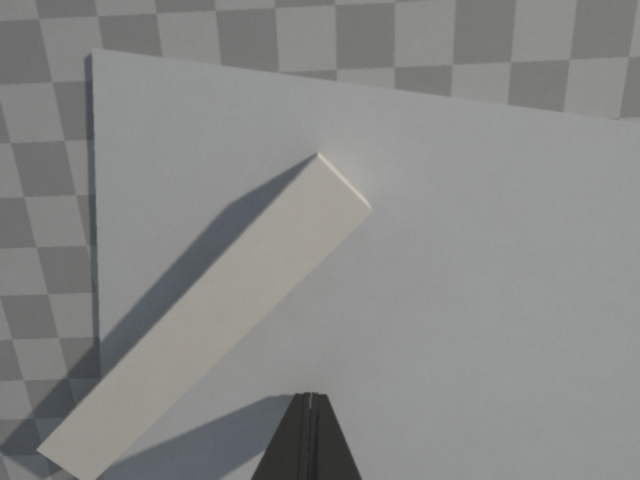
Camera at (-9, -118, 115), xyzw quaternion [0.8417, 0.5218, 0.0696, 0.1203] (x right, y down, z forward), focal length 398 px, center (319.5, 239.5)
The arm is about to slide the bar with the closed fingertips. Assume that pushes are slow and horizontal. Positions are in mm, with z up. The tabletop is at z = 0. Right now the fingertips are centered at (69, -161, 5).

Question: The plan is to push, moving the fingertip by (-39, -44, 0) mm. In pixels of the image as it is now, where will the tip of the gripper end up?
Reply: (132, 366)

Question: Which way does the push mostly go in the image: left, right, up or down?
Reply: left

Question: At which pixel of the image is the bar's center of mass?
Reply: (197, 327)

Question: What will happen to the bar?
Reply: It slides, and turns clockwise by about 20° (seen from above).
